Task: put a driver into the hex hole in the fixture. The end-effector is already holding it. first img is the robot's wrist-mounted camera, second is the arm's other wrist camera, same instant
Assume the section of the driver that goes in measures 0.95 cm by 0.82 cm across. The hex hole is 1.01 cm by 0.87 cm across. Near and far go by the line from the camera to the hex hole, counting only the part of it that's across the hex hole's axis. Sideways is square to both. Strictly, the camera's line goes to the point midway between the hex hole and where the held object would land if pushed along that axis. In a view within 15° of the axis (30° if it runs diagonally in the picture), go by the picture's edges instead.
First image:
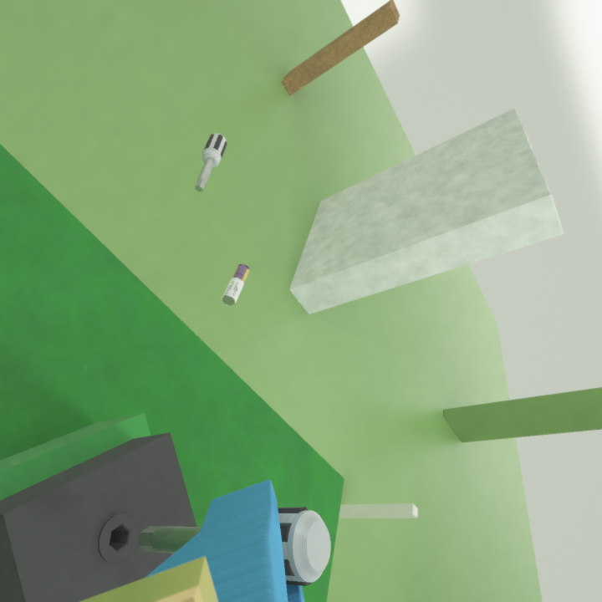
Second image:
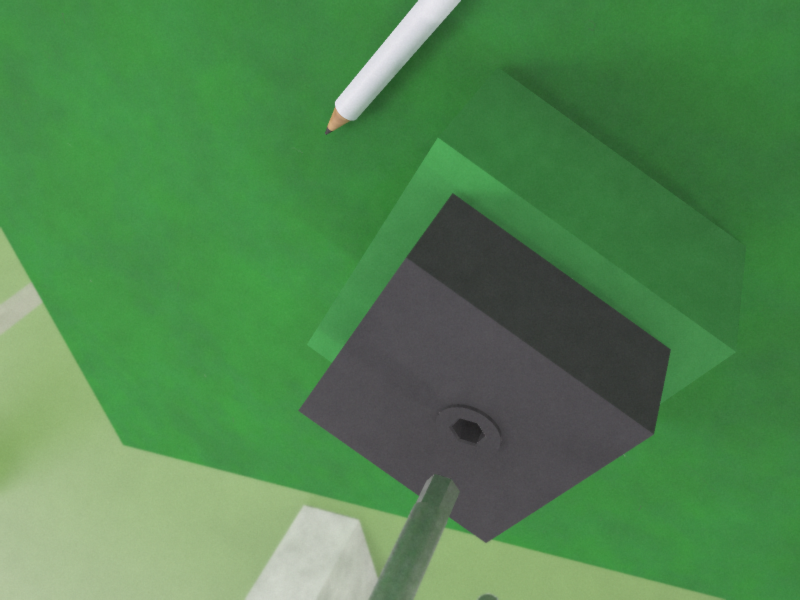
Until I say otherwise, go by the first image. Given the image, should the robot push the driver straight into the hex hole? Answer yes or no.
Yes. It's lined up and straight, so slide it straight in.
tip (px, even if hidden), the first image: (146, 538)
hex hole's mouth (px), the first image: (119, 537)
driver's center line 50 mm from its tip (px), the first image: (231, 542)
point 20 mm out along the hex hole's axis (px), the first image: (147, 538)
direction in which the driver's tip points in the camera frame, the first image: [-0.80, 0.28, 0.53]
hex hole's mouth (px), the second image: (467, 432)
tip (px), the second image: (443, 484)
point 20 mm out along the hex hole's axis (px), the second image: (442, 486)
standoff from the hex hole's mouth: 19.3 mm
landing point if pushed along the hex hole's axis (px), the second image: (467, 432)
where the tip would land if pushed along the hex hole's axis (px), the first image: (119, 537)
